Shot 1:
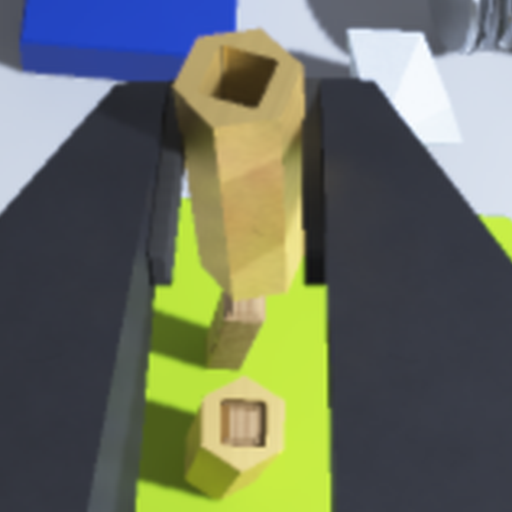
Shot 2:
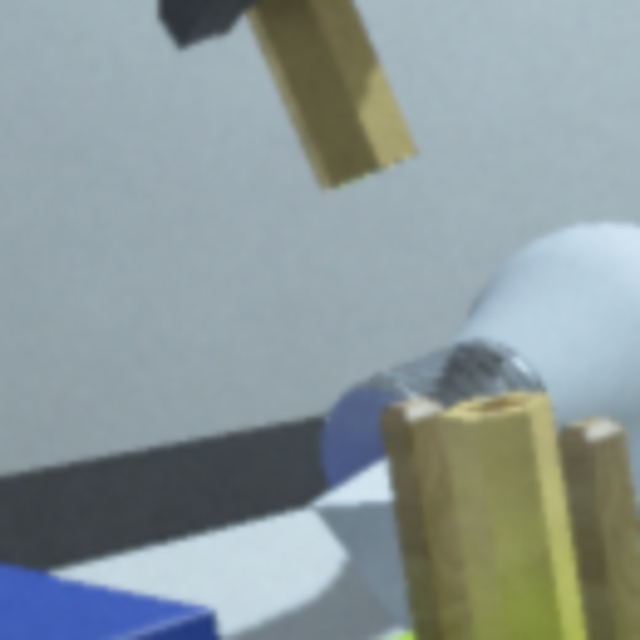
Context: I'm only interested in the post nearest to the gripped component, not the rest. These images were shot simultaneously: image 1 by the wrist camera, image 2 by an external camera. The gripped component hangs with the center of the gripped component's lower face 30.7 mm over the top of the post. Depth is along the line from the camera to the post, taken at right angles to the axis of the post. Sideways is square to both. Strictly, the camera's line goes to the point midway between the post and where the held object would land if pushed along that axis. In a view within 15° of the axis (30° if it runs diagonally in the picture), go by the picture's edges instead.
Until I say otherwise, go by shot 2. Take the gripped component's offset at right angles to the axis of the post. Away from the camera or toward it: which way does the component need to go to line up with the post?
away
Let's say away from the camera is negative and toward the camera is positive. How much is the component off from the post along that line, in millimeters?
+3.5 mm
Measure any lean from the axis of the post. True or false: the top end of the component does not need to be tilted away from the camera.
True
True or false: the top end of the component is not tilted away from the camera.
False
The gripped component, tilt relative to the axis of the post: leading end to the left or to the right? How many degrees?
14.0° right
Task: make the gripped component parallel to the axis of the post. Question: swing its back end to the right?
Yes
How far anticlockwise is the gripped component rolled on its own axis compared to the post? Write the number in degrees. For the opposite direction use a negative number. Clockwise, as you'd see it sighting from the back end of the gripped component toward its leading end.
-19.9
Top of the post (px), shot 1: (245, 299)
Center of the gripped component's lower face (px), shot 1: (252, 257)
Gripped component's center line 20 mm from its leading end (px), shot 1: (246, 173)
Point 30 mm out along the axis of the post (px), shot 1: (270, 239)
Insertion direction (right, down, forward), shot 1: [-0.09, 0.40, 0.91]
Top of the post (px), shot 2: (410, 403)
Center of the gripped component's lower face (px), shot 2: (370, 173)
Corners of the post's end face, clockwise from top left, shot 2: (381, 407), (414, 397), (438, 399), (405, 409)
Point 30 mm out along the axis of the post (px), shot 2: (374, 174)
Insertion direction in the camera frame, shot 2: [0.12, 0.98, 0.15]
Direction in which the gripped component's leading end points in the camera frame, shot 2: [0.37, 0.92, 0.12]
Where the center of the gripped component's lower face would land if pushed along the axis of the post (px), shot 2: (407, 409)
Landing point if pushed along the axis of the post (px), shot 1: (229, 315)
